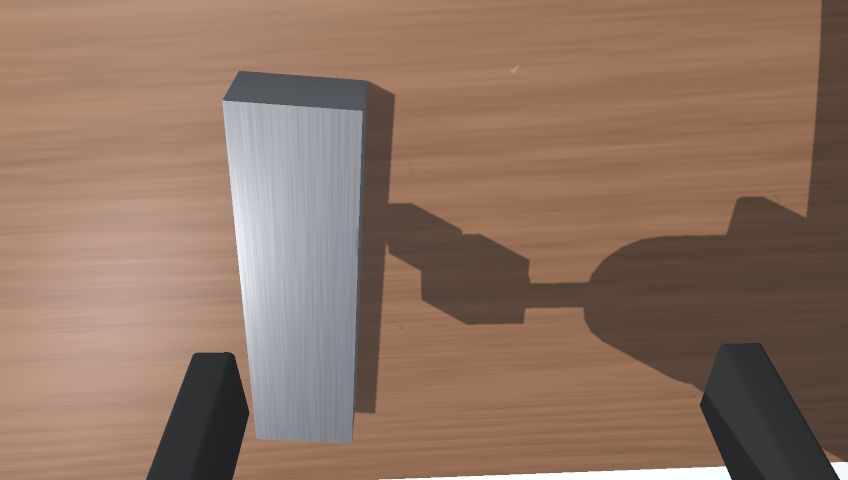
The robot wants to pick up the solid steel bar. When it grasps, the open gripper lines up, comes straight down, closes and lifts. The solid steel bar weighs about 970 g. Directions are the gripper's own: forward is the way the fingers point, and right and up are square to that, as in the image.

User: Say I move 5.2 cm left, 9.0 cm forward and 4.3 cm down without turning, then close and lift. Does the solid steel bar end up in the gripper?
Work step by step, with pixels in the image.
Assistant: Open fingertips: (174, 278) and (452, 273)
Their height above the table: 0.4 cm
Way in: clear.
The fingers overlap it by 1.8 cm from their tips.
Width at the pads: 4.0 cm
Once gripped, the pads press on it about 5° from head-on.
Weight: about 970 g
Center of mass: (304, 285), 0.2 cm horizontally from the middle of where it's gripped
The pads can hold that.
Answer: Yes.

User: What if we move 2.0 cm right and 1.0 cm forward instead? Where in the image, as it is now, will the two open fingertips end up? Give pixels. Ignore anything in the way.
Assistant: (340, 350) and (782, 342)

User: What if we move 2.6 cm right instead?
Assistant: (363, 381) and (829, 373)

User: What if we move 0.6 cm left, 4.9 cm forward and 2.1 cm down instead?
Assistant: (271, 304) and (614, 298)

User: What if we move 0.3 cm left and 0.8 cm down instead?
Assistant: (237, 408) and (687, 401)
